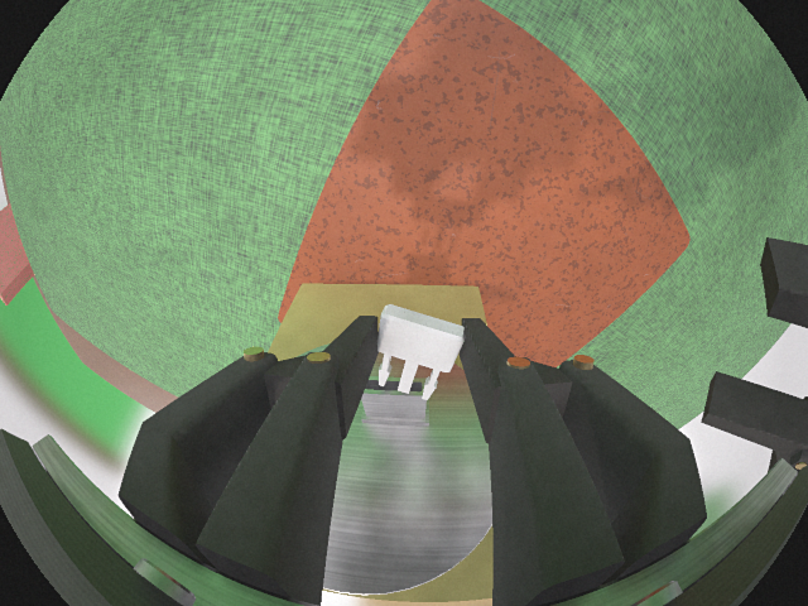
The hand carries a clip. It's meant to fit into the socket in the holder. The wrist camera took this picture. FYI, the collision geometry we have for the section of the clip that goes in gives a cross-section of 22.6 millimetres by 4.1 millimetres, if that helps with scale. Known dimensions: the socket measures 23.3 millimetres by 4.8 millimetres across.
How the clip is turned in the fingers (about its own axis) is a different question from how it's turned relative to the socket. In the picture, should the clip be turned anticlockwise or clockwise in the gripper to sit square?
anticlockwise

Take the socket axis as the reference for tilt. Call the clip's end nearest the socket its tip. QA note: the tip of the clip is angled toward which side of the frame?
Left

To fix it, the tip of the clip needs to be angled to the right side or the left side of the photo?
It needs to be angled to the right side.

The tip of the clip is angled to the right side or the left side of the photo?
It is angled to the left side.

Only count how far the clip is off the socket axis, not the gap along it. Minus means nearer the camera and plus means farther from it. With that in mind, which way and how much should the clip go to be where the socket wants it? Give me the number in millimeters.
+3.2 mm

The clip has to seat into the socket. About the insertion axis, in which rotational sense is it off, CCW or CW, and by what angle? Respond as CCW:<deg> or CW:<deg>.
CW:12

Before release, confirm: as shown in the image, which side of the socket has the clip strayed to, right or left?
Right
